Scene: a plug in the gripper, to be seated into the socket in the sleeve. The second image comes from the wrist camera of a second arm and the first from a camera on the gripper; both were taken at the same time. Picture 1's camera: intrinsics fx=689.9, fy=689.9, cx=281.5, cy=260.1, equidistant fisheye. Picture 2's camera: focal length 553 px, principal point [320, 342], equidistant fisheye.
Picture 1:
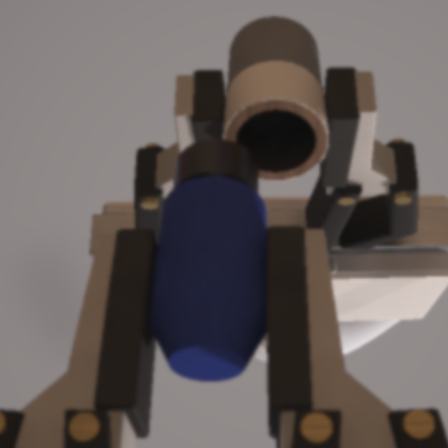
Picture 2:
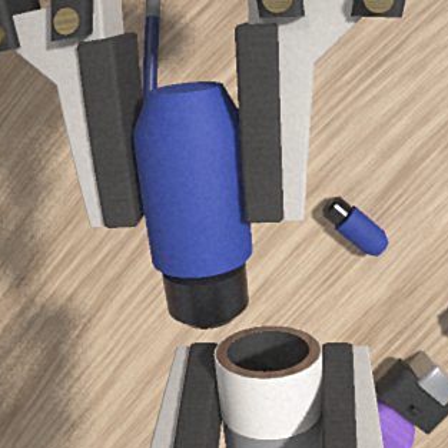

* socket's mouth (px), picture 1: [276, 142]
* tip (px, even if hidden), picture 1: [217, 159]
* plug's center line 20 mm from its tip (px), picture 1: [213, 236]
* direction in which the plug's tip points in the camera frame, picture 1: [-0.02, -0.81, 0.59]
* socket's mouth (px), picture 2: [268, 350]
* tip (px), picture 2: [209, 313]
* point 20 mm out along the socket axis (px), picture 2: [263, 261]
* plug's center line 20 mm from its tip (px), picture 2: [198, 225]
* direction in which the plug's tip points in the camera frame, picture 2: [0.00, 0.82, 0.58]
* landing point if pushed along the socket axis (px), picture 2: [213, 345]
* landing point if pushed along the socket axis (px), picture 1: [219, 136]

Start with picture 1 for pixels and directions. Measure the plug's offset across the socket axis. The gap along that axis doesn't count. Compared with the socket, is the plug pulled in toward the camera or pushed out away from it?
Pulled in

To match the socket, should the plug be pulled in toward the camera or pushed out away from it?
Pushed out

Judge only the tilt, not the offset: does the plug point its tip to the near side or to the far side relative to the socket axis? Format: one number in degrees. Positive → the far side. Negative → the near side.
-6

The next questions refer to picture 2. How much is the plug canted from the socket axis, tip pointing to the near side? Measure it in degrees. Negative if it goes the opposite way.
-6

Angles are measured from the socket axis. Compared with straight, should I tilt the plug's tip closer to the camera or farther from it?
Closer to the camera.
